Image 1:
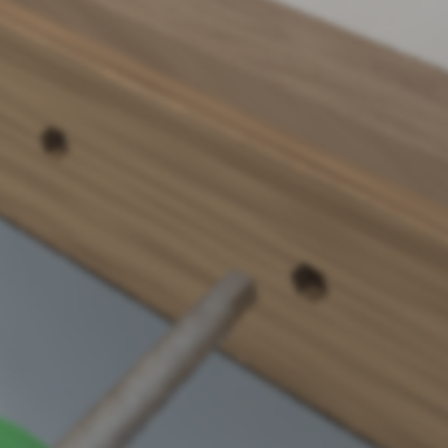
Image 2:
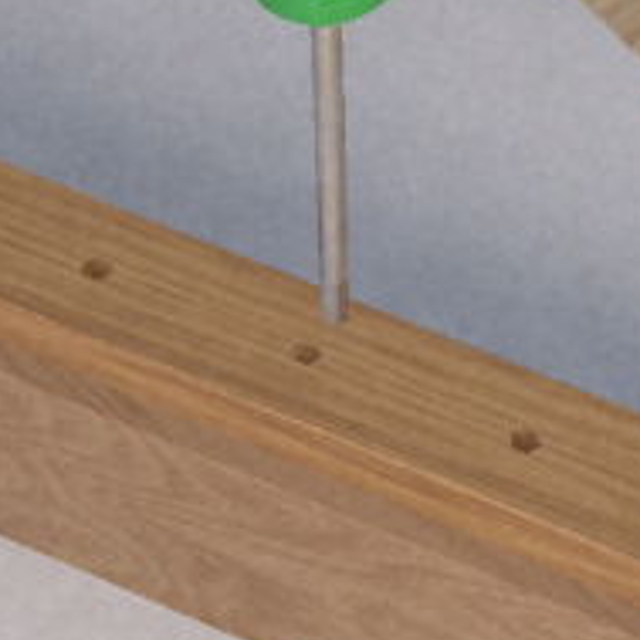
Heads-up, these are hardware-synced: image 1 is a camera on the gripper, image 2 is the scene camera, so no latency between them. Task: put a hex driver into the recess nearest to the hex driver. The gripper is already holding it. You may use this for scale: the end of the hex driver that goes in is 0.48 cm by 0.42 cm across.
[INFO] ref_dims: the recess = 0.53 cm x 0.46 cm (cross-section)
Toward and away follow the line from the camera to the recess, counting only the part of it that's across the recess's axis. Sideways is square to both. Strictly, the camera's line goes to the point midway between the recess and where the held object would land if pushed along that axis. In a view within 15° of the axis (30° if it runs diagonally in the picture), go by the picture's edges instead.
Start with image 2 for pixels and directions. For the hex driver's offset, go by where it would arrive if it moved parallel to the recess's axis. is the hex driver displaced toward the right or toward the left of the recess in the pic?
toward the right
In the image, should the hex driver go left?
Yes
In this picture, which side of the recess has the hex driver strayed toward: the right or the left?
It has strayed toward the right.
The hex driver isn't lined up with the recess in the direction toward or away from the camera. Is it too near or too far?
Too near
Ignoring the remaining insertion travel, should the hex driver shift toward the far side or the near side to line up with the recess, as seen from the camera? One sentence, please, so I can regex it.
It should shift toward the far side.
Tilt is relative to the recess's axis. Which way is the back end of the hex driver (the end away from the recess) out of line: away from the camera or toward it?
Away from the camera
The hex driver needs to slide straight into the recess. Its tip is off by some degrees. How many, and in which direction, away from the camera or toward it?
3 degrees, toward the camera.
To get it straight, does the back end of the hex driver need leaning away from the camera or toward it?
Toward the camera
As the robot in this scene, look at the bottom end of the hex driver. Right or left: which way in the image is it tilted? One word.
right
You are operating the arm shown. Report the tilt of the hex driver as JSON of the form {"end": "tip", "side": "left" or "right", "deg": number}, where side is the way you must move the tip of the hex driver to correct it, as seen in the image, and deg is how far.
{"end": "tip", "side": "left", "deg": 7}
